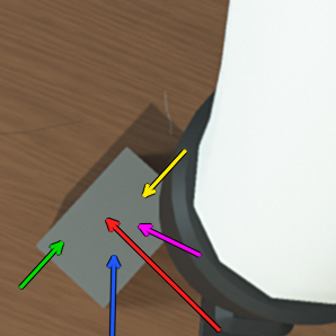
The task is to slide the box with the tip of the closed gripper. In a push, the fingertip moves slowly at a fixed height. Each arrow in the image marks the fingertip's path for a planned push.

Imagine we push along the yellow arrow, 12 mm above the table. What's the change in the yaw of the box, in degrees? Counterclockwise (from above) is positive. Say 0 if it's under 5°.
0
